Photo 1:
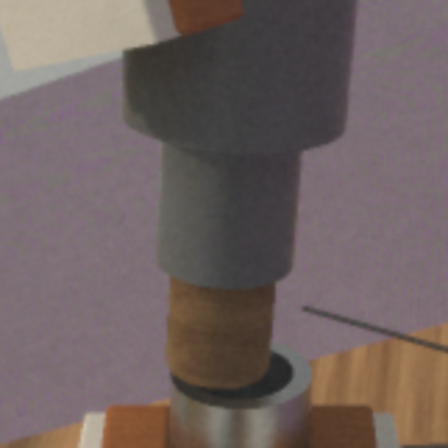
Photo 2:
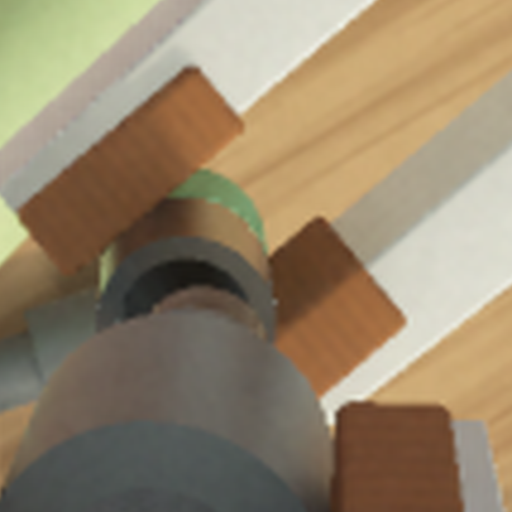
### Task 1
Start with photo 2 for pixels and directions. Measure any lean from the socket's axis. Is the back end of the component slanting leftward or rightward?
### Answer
It slants leftward.
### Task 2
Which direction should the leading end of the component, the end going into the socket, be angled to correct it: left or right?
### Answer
left
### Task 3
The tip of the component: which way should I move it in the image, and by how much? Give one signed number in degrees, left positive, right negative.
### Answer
4°
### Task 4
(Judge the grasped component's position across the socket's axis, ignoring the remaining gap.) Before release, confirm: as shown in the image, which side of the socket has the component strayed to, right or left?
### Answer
Right
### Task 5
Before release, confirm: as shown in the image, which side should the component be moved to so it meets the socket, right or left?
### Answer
Left
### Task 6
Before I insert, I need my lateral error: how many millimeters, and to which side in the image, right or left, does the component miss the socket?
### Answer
1.4 mm, right
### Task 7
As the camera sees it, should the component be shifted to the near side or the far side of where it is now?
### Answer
the near side
